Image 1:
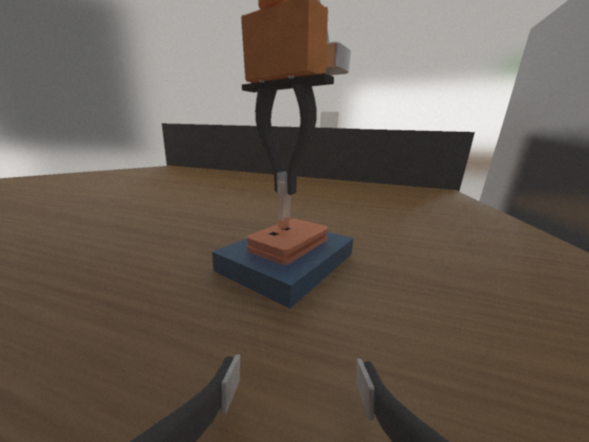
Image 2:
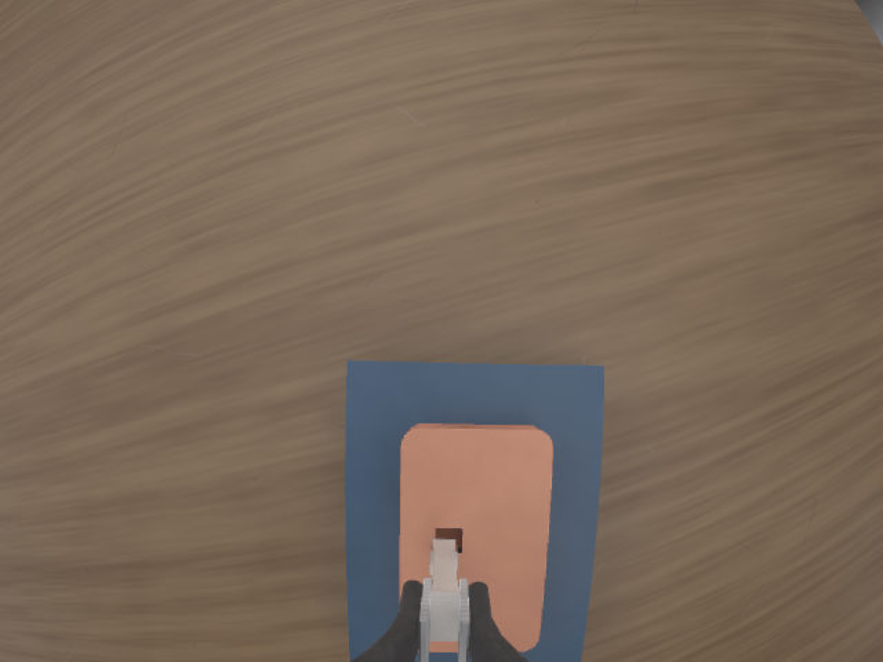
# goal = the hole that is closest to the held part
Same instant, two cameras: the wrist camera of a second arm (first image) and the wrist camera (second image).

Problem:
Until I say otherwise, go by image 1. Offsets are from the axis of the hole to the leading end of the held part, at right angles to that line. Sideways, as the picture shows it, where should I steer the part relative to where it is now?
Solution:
Further right
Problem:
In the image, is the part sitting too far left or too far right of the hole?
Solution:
Left
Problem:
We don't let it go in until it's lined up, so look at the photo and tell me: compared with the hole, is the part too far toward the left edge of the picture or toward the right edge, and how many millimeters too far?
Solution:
Toward the left edge, 3.2 mm
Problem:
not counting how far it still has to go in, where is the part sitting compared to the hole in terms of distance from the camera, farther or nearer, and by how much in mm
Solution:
nearer, 1.3 mm
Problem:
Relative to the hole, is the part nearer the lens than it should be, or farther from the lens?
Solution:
Nearer
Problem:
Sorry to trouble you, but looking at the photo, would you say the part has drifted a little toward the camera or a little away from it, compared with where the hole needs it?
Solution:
toward
